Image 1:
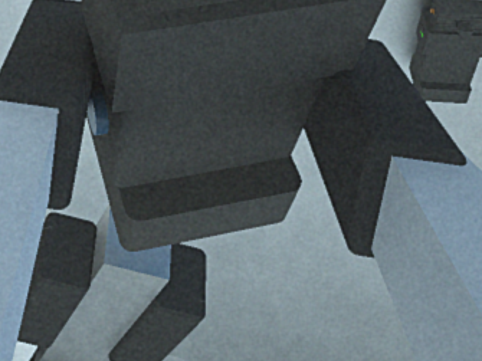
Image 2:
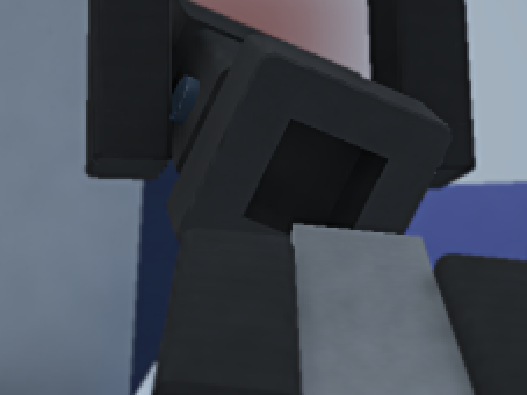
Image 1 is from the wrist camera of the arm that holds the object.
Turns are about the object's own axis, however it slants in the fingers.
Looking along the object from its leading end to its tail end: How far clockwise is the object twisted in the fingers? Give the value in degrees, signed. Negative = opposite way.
20
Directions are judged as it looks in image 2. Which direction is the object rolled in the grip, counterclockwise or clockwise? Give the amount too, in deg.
Clockwise, 20°
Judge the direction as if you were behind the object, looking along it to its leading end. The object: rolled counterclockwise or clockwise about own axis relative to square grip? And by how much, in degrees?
Counterclockwise, 20°
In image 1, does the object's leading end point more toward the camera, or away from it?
Away
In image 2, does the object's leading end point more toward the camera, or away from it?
Toward
